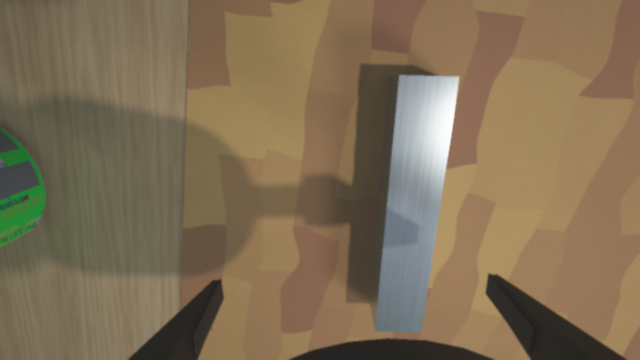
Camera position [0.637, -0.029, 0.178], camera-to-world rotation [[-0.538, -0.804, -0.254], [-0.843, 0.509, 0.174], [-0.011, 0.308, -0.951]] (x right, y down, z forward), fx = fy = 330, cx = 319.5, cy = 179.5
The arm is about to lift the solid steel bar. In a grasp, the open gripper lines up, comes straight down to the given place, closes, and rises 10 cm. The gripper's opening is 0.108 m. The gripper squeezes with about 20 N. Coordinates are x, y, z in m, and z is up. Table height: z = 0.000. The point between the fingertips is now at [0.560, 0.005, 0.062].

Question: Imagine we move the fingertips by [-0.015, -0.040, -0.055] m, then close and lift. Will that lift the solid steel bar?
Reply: Yes
